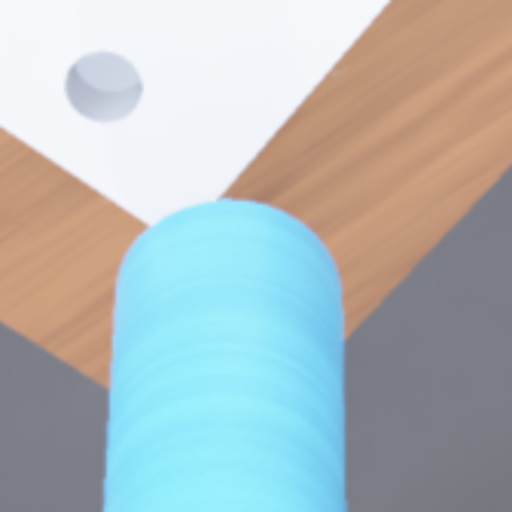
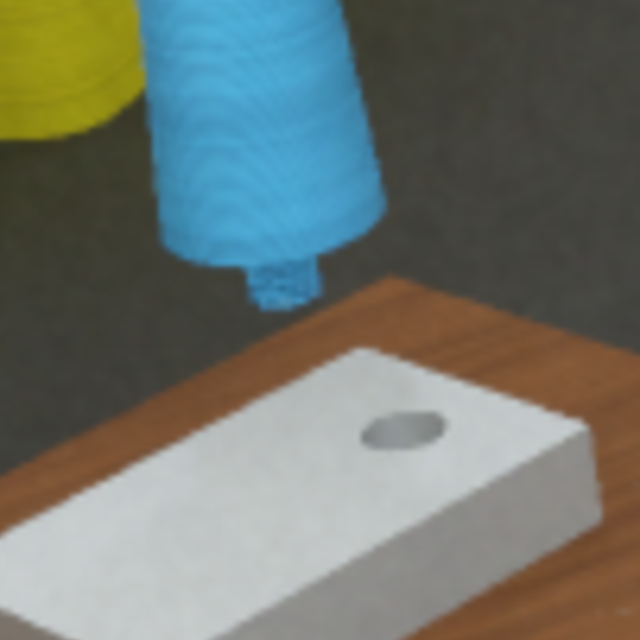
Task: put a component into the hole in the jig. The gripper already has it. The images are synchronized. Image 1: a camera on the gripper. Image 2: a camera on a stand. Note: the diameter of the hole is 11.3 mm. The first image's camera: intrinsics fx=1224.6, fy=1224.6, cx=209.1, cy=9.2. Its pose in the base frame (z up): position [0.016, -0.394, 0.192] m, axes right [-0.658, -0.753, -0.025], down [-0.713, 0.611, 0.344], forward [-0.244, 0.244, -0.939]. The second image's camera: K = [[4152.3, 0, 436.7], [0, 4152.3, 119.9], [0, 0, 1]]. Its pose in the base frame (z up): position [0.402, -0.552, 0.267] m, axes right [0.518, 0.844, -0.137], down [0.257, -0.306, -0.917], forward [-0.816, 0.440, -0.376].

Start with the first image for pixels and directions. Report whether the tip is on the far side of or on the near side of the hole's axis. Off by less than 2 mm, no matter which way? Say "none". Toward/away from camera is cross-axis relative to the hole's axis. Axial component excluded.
far side
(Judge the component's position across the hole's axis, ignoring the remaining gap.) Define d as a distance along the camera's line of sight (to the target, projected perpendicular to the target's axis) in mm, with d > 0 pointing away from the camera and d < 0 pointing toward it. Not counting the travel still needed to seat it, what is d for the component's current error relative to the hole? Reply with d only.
18.5
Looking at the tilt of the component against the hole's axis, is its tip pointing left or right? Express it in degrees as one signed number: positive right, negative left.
0.0
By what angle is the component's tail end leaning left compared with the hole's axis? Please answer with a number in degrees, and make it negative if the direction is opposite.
0.0
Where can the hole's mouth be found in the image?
[103, 87]
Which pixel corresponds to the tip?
[229, 255]
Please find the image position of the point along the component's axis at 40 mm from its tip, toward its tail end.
[225, 448]
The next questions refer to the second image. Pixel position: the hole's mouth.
[403, 430]
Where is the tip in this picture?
[285, 293]
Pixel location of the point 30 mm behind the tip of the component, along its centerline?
[251, 85]
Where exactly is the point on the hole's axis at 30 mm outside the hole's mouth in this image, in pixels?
[370, 218]
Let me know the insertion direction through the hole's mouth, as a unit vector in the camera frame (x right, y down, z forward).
[0.14, 0.92, 0.38]
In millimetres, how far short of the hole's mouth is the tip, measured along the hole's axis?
10.6 mm
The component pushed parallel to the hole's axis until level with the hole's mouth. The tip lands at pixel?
[297, 364]
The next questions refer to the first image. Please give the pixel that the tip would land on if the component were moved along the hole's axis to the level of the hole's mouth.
[230, 217]
